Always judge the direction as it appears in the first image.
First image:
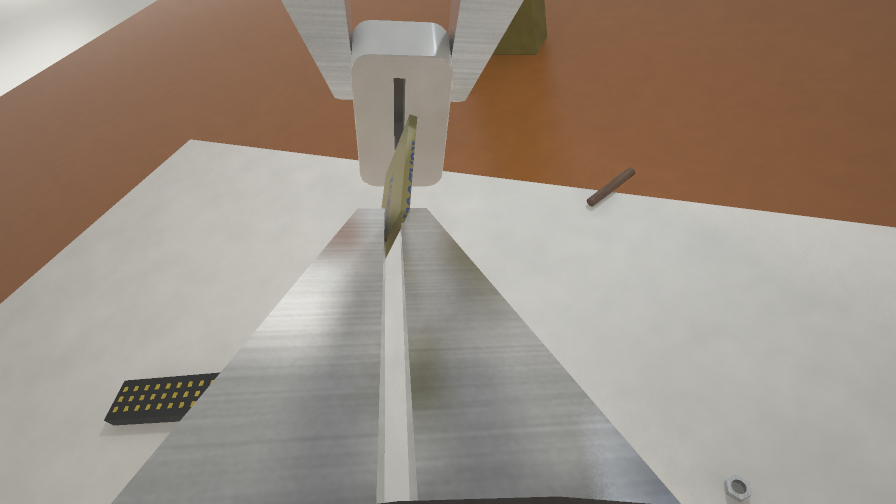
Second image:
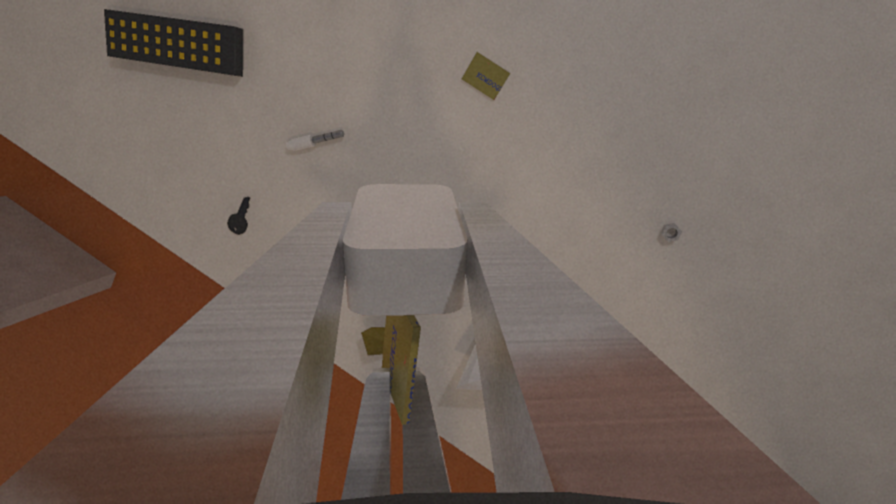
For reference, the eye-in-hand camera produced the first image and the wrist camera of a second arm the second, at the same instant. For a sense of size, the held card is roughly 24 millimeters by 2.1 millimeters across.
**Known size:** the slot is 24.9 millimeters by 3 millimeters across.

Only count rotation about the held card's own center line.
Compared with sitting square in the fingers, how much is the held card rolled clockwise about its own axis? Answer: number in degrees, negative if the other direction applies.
16
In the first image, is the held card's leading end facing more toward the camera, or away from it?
away
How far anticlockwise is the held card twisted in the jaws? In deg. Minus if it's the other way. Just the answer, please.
-16
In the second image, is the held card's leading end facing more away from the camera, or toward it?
toward
